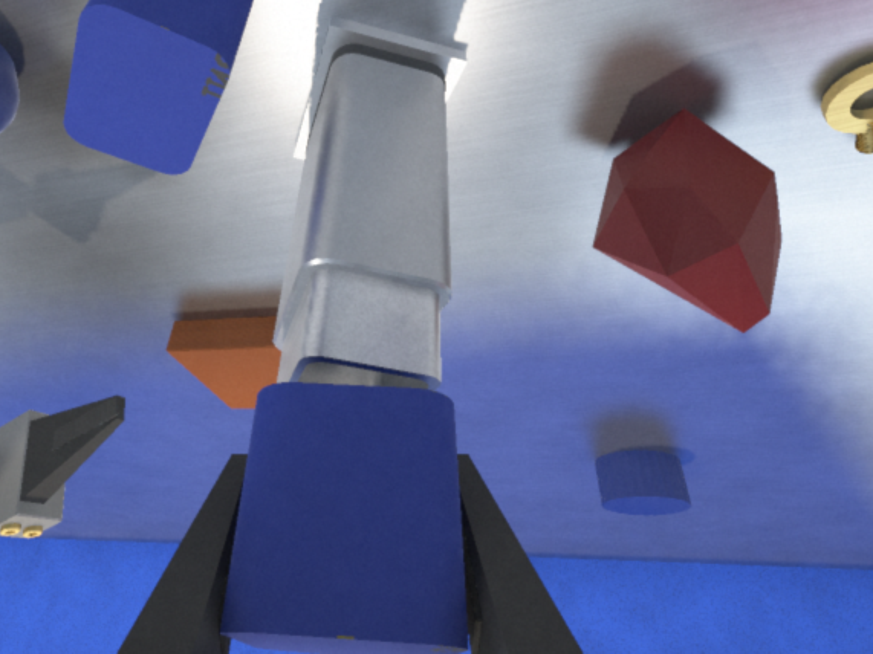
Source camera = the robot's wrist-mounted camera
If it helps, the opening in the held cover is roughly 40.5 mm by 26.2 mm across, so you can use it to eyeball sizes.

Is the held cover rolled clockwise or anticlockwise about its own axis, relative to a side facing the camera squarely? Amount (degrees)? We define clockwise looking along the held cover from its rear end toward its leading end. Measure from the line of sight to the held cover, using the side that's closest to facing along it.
1° anticlockwise
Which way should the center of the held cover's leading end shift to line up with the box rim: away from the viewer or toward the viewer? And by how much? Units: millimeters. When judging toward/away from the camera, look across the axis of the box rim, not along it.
6 mm away
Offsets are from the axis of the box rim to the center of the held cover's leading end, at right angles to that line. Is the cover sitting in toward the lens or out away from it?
in
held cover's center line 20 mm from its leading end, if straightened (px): (345, 565)
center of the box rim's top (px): (347, 403)
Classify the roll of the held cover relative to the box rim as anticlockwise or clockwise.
anticlockwise
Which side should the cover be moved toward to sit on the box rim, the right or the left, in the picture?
left
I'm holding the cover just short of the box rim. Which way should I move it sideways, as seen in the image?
Left.
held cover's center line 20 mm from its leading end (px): (349, 565)
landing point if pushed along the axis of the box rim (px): (358, 393)
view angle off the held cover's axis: 72°
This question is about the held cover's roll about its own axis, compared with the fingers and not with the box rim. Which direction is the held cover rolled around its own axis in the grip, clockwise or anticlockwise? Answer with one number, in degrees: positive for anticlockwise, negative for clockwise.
0
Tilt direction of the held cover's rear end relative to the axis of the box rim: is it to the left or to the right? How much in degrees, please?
1° right
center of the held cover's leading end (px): (355, 434)
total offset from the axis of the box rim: 6 mm
